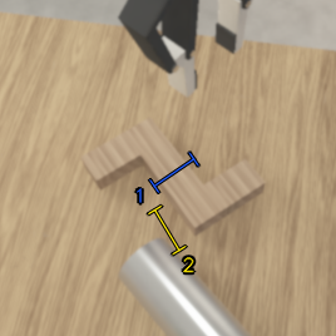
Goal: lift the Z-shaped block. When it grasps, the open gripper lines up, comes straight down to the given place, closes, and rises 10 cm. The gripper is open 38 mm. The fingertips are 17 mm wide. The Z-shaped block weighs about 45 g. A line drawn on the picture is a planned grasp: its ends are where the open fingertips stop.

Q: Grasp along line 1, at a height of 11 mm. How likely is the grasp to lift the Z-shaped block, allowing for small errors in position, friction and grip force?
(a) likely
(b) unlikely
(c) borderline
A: a
